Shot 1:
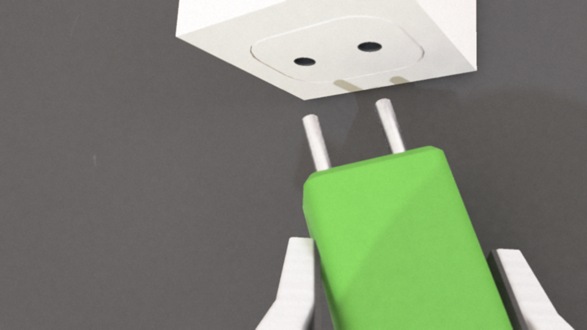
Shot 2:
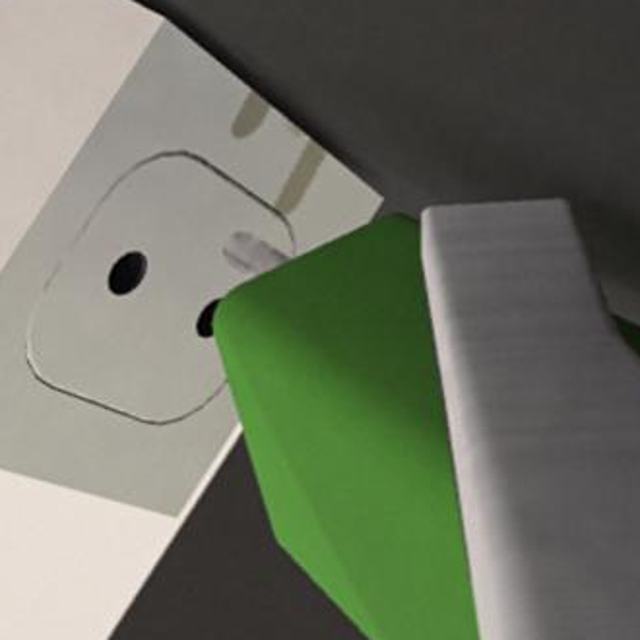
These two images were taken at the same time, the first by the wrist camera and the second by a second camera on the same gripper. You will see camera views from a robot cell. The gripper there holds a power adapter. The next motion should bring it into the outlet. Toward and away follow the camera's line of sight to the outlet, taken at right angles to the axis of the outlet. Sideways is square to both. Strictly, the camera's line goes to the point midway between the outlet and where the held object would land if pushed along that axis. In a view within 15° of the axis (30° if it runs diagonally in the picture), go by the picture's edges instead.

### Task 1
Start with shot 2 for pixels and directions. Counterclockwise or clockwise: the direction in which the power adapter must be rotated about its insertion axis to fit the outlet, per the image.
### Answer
counterclockwise
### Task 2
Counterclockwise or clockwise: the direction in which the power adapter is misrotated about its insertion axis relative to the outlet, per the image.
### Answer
clockwise
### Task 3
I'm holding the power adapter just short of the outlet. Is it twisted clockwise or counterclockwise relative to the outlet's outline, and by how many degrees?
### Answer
Clockwise, 37 degrees.
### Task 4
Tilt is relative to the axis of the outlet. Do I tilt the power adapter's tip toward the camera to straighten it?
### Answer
Yes.
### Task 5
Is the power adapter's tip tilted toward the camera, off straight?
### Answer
No.
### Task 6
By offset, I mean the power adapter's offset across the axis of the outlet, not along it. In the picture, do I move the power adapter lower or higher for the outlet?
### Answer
Move it lower in the picture.
